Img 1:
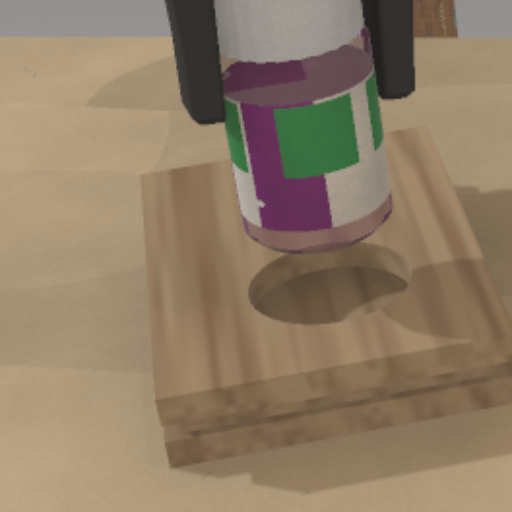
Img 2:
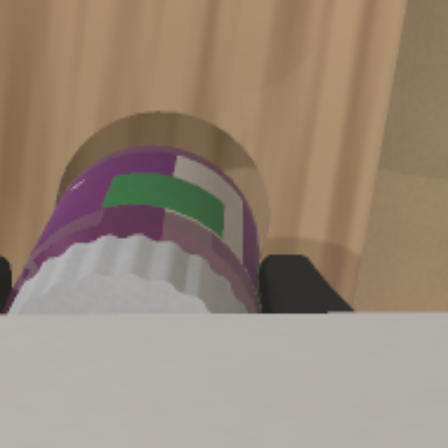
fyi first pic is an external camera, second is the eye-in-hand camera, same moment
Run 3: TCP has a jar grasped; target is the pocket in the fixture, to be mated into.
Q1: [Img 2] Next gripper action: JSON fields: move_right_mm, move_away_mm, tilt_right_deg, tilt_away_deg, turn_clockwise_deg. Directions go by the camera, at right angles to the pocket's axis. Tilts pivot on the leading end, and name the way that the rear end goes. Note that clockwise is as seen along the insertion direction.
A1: {"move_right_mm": 0.2, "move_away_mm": 0.1, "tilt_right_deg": 0, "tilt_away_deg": 0, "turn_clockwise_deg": 0}
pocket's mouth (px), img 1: (329, 281)
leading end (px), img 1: (319, 222)
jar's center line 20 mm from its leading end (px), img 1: (304, 128)
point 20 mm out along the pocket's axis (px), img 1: (315, 190)
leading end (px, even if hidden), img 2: (155, 242)
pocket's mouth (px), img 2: (162, 216)
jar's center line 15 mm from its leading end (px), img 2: (146, 278)
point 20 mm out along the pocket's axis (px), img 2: (152, 260)
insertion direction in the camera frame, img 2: [0.03, -0.26, 0.97]
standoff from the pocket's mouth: 13.0 mm
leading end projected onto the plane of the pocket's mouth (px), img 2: (161, 215)
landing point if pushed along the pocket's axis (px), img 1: (328, 281)
